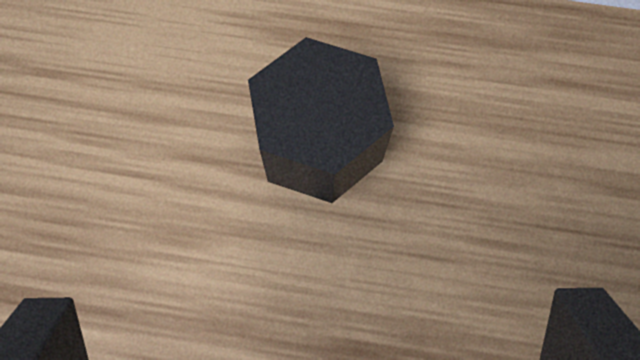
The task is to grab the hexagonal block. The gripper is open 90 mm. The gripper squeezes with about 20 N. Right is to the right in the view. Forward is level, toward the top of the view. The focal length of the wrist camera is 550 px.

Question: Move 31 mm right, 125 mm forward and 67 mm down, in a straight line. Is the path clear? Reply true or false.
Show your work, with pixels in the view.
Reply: Path of the gripper's tip: (315, 335) to (396, 8)
Height above the table: 120 mm to 53 mm
Nothing is in the way.
Answer: true
